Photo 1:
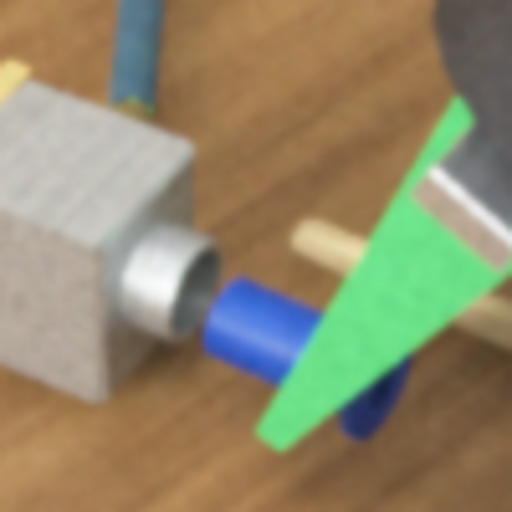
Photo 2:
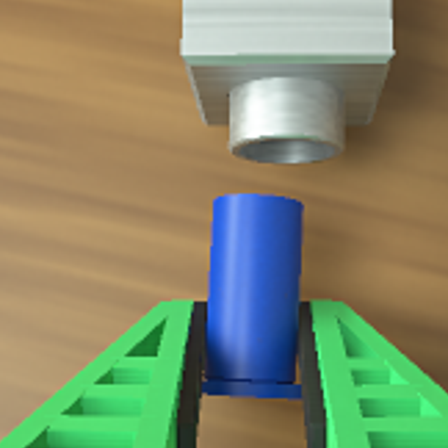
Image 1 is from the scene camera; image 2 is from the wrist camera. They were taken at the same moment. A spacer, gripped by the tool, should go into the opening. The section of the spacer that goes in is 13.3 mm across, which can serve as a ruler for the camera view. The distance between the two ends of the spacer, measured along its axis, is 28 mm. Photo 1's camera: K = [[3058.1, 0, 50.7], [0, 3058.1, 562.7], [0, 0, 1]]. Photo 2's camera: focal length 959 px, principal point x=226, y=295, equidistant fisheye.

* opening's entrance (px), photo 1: x=197, y=291
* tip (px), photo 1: x=228, y=317
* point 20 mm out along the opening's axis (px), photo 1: x=307, y=336
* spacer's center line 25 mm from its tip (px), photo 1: x=364, y=379
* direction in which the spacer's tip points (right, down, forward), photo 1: [-0.81, -0.41, 0.42]
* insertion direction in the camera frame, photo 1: [-0.84, -0.38, 0.39]
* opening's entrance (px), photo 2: x=286, y=151
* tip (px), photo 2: x=258, y=203
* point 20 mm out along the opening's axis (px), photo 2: x=287, y=284
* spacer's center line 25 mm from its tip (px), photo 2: x=250, y=374
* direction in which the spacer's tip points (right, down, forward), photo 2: [0.05, -0.99, 0.09]
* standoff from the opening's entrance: 8.2 mm
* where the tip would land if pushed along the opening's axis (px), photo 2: x=258, y=148
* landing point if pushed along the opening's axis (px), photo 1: x=183, y=298
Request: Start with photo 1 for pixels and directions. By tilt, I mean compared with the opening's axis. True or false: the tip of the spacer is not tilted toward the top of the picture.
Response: False
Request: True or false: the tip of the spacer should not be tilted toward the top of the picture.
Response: True
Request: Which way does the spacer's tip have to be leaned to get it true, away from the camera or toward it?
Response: Toward
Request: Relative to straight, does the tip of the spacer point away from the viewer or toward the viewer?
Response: away
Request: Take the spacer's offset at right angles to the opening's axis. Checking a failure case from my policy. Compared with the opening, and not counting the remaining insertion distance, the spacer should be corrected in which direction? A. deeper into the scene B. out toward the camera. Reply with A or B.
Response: A
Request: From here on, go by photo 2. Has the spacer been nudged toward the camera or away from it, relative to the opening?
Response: Toward it
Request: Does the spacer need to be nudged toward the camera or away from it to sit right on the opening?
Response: Away from it
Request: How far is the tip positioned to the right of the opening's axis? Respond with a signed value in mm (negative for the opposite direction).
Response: -4.2
